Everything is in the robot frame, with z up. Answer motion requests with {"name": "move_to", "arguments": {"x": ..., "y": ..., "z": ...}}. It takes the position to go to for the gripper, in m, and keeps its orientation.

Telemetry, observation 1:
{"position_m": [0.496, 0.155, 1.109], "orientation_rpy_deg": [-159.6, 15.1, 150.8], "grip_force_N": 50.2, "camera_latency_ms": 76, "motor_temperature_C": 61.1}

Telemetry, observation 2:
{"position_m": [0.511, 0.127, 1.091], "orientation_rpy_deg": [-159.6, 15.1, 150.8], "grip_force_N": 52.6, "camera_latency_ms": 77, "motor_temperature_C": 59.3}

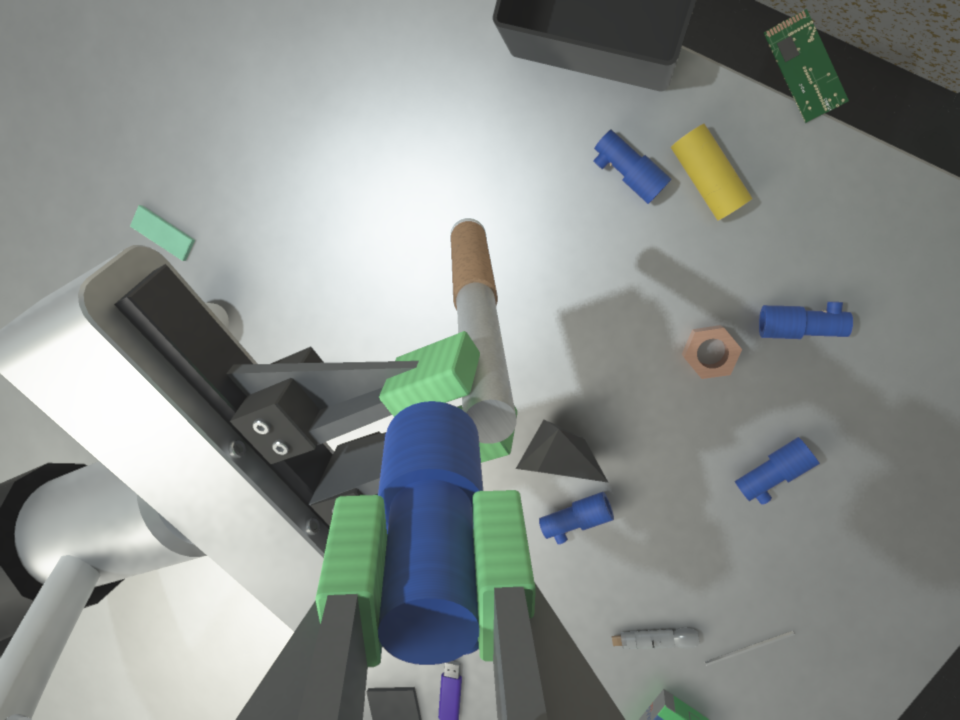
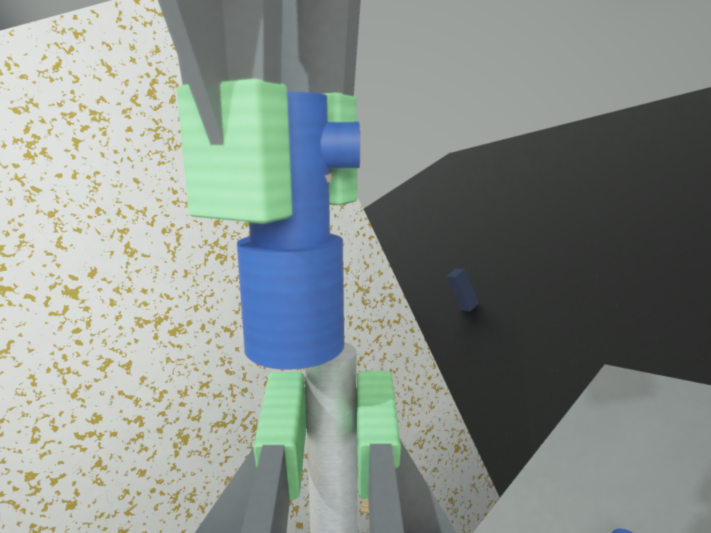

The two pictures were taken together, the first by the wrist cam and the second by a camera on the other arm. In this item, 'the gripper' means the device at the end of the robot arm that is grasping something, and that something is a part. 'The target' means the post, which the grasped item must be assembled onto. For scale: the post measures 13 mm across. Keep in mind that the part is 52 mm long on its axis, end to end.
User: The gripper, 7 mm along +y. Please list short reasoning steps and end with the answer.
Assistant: Now at [0.511, 0.127, 1.091]
Move by [0.000, 0.007, 0.000]
x: 0.511 + 0.000 = 0.511
y: 0.127 + 0.007 = 0.134
z: 1.091 + 0.000 = 1.091
Answer: {"name": "move_to", "arguments": {"x": 0.511, "y": 0.134, "z": 1.091}}

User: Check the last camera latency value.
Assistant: 77 ms

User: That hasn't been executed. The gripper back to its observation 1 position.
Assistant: {"name": "move_to", "arguments": {"x": 0.496, "y": 0.155, "z": 1.109}}
